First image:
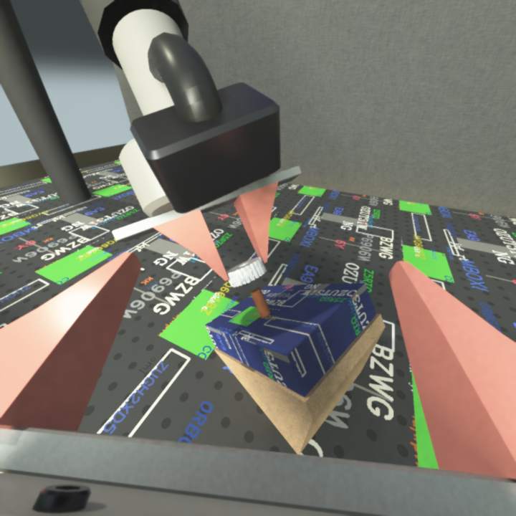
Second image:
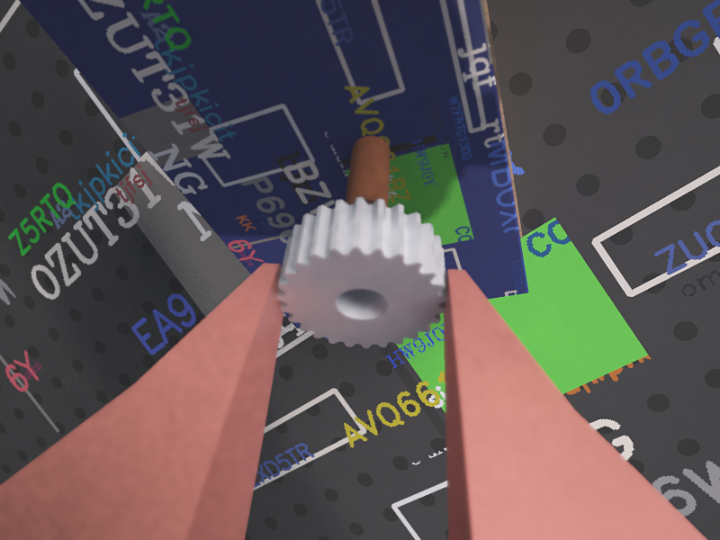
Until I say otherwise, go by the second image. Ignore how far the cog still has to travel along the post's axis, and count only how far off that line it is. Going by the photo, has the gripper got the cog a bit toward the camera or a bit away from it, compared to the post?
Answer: A bit away from the camera, 1 mm.
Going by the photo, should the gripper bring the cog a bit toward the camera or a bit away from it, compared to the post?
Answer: A bit toward the camera, 1 mm.
